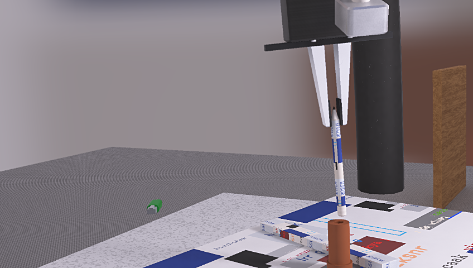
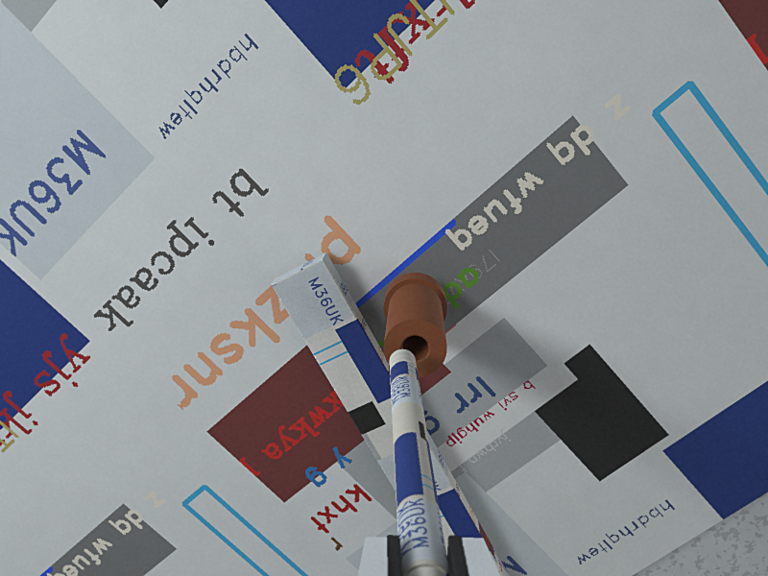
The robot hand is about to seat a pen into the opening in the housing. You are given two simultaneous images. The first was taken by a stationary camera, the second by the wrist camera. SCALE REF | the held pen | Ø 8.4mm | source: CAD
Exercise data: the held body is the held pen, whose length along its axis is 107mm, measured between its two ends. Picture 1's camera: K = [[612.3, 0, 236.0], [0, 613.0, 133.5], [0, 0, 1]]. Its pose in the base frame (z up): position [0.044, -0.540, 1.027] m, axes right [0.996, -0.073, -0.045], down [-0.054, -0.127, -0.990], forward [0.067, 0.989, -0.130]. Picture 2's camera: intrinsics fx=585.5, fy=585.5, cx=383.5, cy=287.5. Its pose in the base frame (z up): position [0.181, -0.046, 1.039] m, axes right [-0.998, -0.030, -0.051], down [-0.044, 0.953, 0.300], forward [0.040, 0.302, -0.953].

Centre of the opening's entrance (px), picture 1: [338, 222]
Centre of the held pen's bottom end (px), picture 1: [342, 215]
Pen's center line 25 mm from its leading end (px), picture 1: [340, 190]
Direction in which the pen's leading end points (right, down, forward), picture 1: [0.10, 0.98, 0.17]
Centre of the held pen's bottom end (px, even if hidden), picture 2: [402, 360]
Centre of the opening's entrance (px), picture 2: [415, 348]
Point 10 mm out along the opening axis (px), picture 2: [415, 361]
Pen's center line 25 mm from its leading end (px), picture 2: [405, 394]
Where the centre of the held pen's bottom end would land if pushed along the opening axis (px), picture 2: [402, 352]
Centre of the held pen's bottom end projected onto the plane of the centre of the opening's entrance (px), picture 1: [342, 221]
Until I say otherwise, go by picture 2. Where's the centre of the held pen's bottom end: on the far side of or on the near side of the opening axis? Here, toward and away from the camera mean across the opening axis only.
Far side
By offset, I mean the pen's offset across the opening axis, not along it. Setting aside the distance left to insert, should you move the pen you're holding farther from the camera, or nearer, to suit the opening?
Nearer
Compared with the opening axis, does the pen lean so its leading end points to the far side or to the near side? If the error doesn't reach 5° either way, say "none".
none
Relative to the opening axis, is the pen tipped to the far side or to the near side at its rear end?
Near side
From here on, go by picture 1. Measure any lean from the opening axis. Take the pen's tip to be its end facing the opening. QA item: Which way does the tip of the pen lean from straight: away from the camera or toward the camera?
The tip leans 2.7° away from the camera.
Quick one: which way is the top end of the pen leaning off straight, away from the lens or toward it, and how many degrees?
Toward the lens, 2.7°
